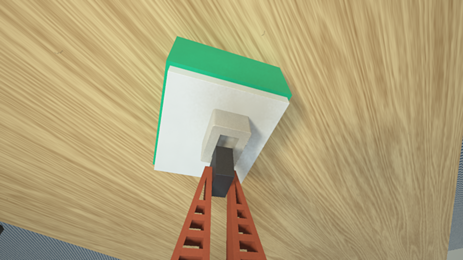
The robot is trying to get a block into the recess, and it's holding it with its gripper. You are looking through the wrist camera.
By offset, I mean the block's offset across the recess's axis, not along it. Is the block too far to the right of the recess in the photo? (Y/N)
N

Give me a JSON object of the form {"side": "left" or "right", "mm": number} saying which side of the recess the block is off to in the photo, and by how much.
{"side": "left", "mm": 2.9}
